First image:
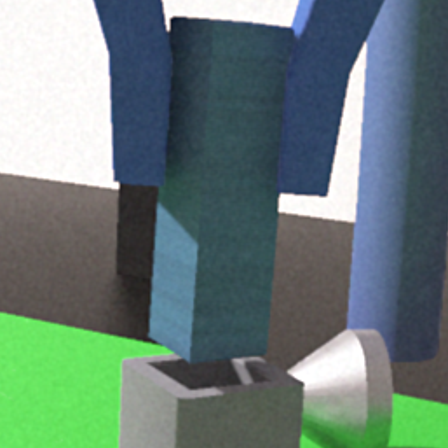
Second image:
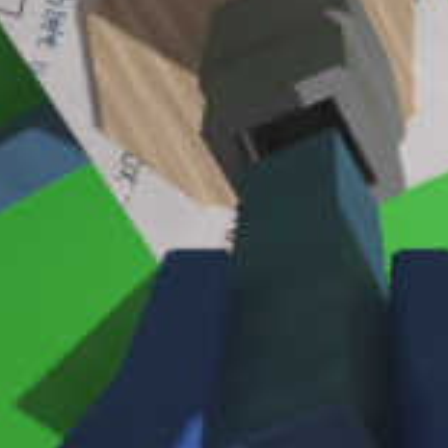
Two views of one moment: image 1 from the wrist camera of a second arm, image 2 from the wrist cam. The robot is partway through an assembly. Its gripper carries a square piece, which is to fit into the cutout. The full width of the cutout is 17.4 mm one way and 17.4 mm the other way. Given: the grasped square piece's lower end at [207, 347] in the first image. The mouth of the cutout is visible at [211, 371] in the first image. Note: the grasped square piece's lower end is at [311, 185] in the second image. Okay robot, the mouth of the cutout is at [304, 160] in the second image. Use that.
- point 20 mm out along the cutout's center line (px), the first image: [217, 266]
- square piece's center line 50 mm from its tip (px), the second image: [311, 409]
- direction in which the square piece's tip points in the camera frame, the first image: [-0.09, 0.97, 0.22]
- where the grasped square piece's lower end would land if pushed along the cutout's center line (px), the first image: [206, 367]
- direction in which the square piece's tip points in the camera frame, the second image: [0.00, -0.38, 0.93]
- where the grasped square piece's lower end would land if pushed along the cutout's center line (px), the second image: [310, 172]
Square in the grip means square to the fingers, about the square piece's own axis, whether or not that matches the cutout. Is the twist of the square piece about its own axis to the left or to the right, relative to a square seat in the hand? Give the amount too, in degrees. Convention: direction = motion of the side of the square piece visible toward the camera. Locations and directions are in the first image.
right, 26°
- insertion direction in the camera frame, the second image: [-0.02, -0.40, 0.92]
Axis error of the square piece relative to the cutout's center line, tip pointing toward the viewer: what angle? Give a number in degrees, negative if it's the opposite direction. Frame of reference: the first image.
-1
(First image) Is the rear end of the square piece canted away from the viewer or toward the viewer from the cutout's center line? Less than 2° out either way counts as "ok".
ok
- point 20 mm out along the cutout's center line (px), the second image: [306, 230]
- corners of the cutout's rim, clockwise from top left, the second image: [233, 139], [330, 97], [374, 181], [280, 220]
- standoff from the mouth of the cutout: 0.4 cm
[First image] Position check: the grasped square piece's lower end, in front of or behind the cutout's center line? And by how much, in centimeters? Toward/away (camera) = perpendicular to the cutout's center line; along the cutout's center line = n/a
behind, 0.2 cm
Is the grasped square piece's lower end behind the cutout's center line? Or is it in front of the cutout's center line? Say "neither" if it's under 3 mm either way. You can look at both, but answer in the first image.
neither
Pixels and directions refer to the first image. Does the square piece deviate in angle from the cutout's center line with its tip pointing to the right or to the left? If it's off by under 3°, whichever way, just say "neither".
neither
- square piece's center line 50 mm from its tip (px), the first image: [227, 81]
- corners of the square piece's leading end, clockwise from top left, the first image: [152, 339], [222, 333], [262, 356], [190, 363]
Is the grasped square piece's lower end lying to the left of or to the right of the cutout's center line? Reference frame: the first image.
left
